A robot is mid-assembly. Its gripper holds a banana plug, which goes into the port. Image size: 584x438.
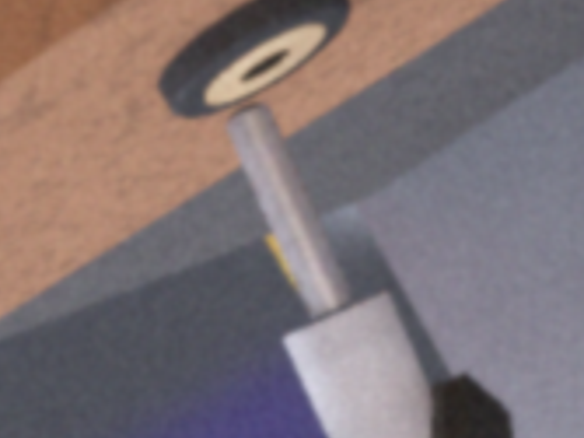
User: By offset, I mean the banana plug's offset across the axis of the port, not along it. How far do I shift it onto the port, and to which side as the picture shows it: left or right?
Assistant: 3.1 mm to the right
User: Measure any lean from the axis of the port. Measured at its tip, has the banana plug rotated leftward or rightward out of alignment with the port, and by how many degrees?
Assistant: Rightward, 6°
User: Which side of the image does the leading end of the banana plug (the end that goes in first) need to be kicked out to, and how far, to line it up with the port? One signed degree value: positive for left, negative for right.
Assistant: 6°
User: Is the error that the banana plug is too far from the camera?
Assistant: Yes
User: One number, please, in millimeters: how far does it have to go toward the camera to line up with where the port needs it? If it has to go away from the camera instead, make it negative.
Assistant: +7.8 mm
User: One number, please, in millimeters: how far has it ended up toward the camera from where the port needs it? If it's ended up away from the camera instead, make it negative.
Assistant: -7.8 mm
